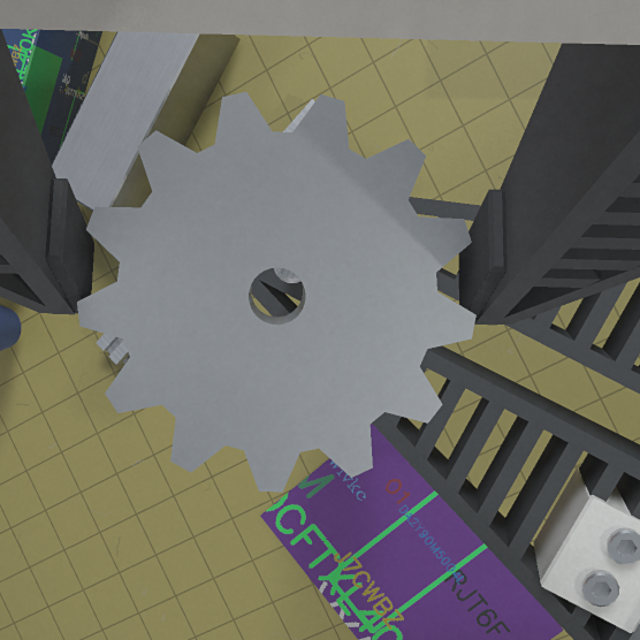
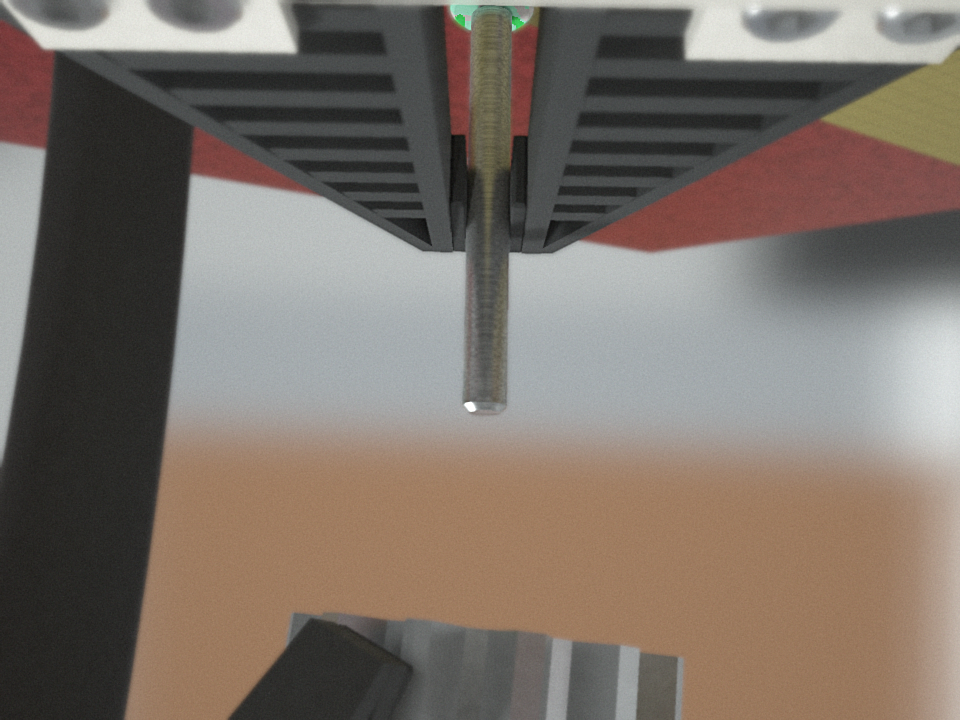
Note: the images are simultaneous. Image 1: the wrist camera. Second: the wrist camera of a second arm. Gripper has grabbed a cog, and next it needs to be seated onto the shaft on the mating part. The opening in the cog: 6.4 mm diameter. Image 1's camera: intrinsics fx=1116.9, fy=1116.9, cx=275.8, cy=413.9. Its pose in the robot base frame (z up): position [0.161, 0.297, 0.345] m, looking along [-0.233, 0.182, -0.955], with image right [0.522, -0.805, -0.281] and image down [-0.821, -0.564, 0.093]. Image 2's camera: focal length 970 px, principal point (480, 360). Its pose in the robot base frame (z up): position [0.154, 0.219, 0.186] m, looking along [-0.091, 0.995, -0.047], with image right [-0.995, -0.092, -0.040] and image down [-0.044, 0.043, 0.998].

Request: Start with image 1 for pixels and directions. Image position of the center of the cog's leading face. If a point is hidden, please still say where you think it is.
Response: (277, 290)
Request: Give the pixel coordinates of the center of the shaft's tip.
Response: (291, 264)
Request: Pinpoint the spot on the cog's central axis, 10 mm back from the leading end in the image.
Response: (277, 295)
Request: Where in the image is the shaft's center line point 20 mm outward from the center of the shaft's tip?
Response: (278, 277)
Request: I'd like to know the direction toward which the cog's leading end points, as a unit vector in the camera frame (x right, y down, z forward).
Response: [0.00, -0.16, 0.99]
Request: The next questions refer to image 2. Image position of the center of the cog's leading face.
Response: (486, 638)
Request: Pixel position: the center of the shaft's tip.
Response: (484, 413)
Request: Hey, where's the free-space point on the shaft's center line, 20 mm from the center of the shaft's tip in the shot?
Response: (481, 580)
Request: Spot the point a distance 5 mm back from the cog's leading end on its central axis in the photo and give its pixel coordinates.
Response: (481, 684)
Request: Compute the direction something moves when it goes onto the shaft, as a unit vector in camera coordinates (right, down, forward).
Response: [0.02, -0.97, 0.26]
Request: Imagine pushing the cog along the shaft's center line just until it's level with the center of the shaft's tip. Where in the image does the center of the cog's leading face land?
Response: (490, 411)
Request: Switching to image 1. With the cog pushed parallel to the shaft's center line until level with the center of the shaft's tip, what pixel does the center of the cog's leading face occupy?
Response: (295, 272)
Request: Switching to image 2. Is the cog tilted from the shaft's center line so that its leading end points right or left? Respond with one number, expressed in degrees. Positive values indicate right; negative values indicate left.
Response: +5
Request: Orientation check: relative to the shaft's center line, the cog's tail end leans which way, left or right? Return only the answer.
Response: left
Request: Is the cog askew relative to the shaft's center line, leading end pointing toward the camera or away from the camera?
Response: away
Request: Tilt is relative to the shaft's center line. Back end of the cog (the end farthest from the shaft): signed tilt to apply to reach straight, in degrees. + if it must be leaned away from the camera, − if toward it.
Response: 4°
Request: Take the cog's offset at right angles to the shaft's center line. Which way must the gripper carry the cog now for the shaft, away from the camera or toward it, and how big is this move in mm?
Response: Away from the camera, 0.9 mm.
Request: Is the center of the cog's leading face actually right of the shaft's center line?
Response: yes
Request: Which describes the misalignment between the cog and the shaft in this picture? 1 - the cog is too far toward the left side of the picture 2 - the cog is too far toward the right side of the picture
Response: 2
